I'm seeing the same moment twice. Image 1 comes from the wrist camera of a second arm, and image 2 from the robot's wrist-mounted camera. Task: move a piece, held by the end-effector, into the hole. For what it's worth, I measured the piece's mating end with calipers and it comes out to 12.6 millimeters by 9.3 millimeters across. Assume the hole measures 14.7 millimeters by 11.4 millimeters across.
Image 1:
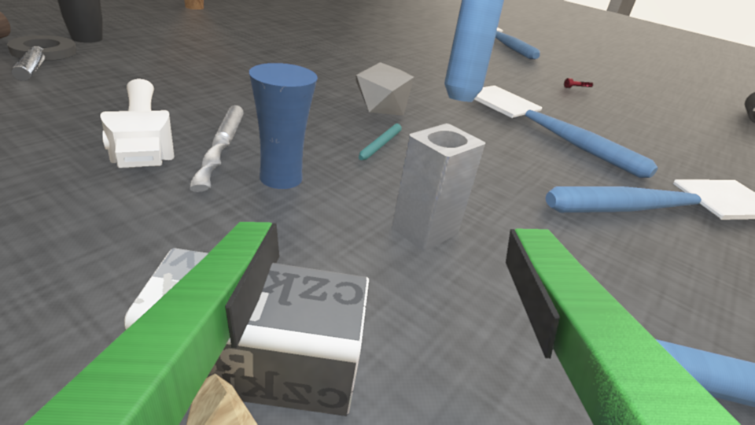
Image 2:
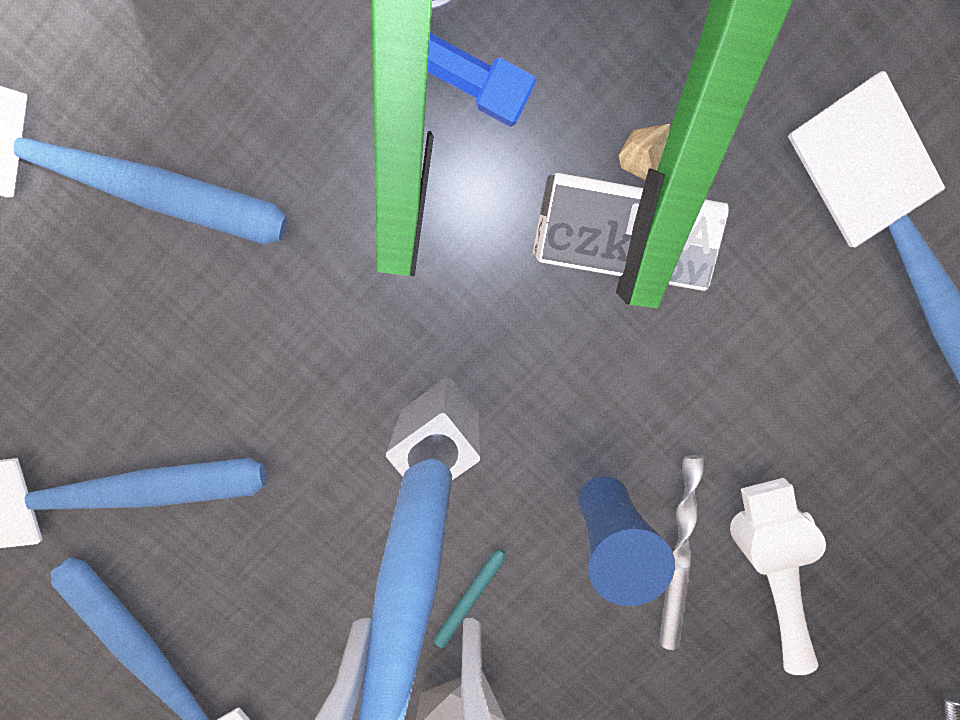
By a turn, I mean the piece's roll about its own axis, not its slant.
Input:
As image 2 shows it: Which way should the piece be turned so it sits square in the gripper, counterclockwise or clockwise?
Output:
Clockwise
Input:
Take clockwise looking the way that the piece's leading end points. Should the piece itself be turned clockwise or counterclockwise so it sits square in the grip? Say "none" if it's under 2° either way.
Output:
Clockwise
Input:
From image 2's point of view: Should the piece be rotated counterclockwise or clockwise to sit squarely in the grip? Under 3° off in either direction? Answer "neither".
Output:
Clockwise
